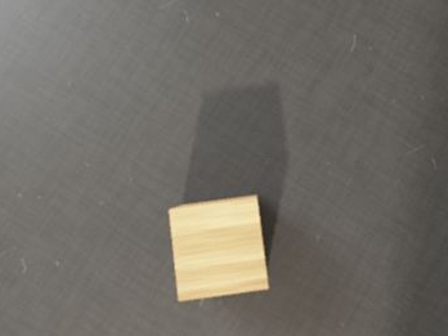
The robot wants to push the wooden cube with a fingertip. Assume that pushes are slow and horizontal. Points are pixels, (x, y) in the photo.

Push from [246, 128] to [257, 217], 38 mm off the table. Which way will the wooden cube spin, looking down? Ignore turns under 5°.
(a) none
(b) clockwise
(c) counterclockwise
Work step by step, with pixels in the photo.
In the photo, it goes mostly down.
The center of mass is at [221, 243].
The push's line passes right of the center of mass.
Pushing down, right of the center of mass, turns it clockwise.
Answer: b
